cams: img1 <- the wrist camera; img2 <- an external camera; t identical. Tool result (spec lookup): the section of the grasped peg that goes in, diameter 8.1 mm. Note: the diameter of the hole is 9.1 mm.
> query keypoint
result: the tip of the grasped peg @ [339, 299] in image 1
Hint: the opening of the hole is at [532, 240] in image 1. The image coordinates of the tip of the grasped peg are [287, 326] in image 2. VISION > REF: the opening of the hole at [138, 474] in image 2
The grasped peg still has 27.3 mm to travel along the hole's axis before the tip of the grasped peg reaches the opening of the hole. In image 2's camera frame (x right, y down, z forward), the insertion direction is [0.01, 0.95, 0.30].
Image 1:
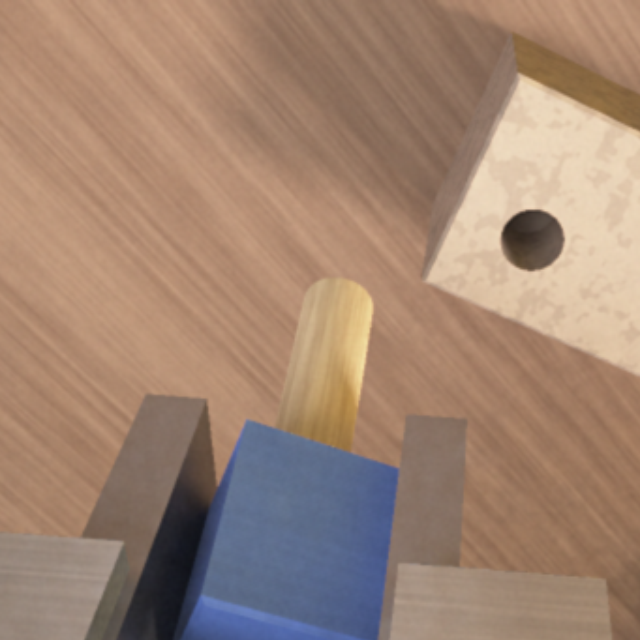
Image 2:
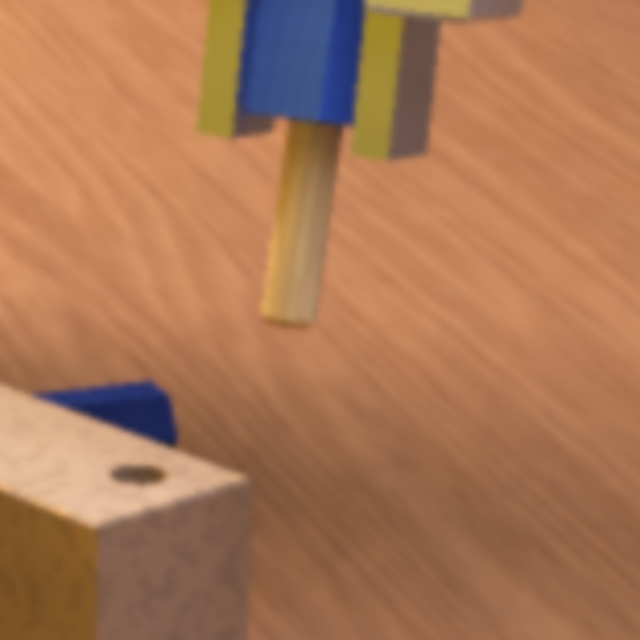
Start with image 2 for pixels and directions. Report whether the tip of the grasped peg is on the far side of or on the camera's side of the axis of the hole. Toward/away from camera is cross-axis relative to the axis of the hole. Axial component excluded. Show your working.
Image 2: tip at [287, 326], hole at [138, 474]
Image 1: tip at [339, 299], hole at [532, 240]
Let g be the gap along the axis, d the offset away from image 2's camera, and s the offset to the right in image 2
s ≈ 21.6 mm
In image 2 it looks 22.1 mm out along the axis: 0.94 g + 0.34 d - 0.01 s = 22.1
In image 1 it looks 3.6 mm out along the axis: 0.32 g + 0.93 d + 0.2 s = 3.6
Solving: g = 27.4 mm, d = -10.2 mm
So: camera's side
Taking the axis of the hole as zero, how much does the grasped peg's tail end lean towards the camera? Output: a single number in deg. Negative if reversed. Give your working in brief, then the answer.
If it were straight, the grasped peg would be seen about 72° from end-on
It's seen about 87° from end-on
Its tail end leans 87 - 72 = 15° away from the camera, so its tip points towards the camera
So: -15
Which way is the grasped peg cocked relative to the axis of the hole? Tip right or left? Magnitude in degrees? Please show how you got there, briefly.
Tip at [287, 326]
30 mm back along its center line: [315, 123]
If it were straight, that would be at [293, 128]
The difference has a component of 23.4 px right
At about 6.9 px/mm, that's 23.4 / 6.9 = 3.4 mm
Its tail end leans asin(3.4 / 30) = 7° that way, so its tip points left
So: left, 7°
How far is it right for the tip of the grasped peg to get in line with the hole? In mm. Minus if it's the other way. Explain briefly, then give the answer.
Tip at [287, 326], hole at [138, 474]
Gap along the axis ≈ 27.3 mm
Pushed straight in, it lands at [282, 502]
Its miss has a component of 144.2 px right
Scale that way ≈ 6.68 px/mm
Offset = 144.2 / 6.68 = 21.6 mm
So: -21.6
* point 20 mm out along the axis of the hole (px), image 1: [538, 292]
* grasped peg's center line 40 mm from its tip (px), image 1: [287, 573]
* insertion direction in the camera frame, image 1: [0.04, -0.50, 0.86]
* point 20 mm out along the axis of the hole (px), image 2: [141, 349]
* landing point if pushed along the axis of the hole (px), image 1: [364, 227]
